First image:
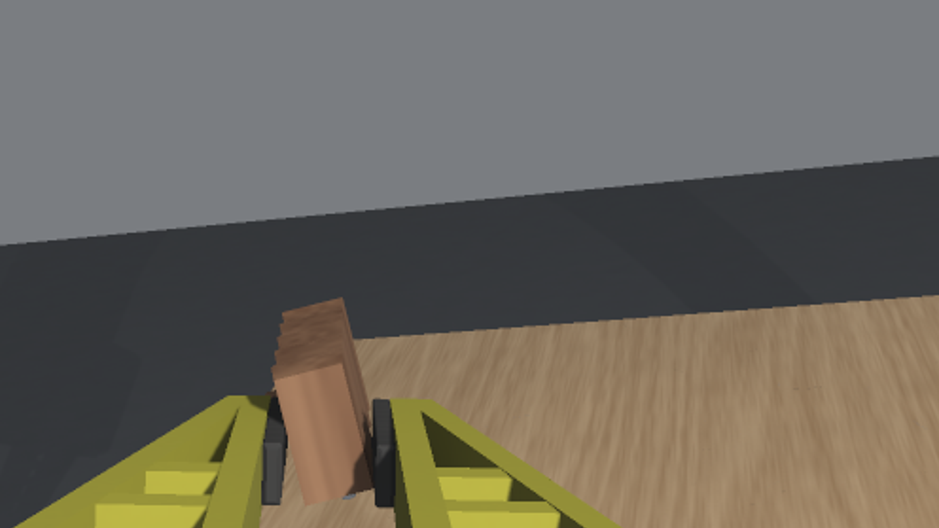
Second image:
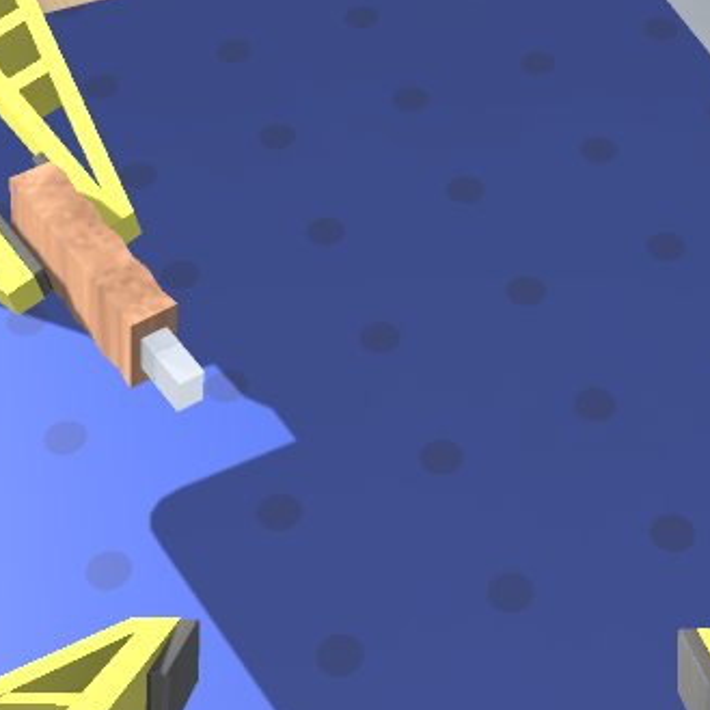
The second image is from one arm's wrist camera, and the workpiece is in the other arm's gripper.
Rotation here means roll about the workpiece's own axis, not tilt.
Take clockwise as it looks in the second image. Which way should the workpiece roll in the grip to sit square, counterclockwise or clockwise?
counterclockwise

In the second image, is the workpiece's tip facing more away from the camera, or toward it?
toward
